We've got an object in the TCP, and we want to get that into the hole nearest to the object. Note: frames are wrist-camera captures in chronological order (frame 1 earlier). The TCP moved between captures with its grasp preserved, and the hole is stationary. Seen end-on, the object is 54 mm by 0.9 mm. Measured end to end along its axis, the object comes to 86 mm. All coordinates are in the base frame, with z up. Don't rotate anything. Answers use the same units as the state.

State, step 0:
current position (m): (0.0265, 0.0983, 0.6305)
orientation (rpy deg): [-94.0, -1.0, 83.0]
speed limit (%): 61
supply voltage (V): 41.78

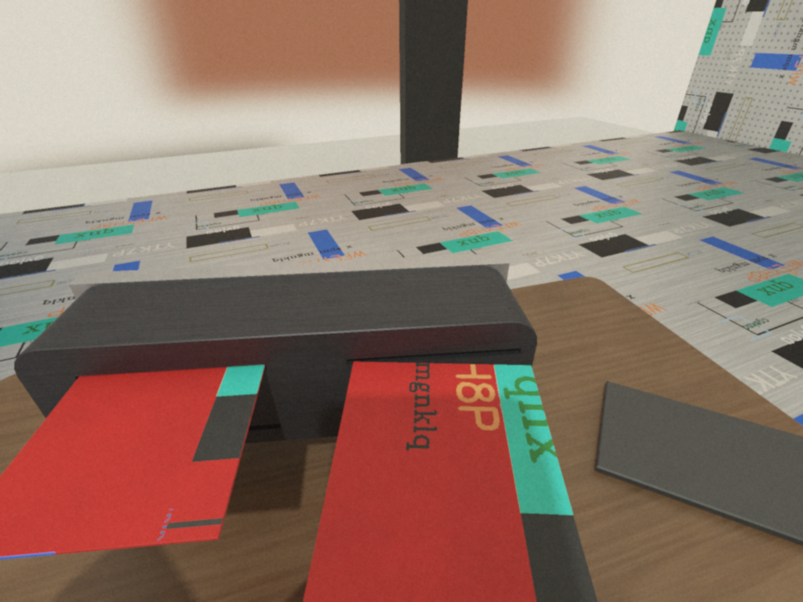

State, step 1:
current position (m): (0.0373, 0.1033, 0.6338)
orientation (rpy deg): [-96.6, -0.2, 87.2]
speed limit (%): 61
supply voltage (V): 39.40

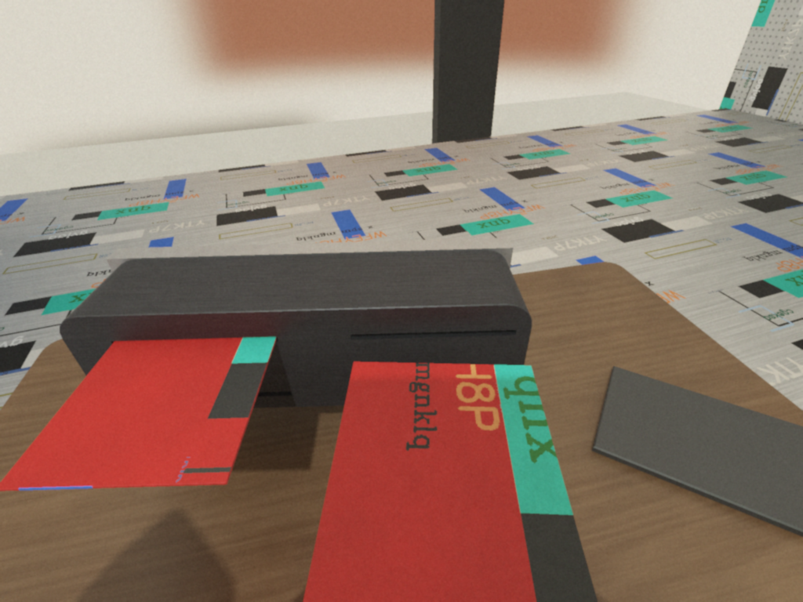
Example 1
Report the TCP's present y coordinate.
0.1033 m
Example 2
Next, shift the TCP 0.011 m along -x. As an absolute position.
(0.0263, 0.1033, 0.6338)
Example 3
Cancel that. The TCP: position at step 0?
(0.0265, 0.0983, 0.6305)
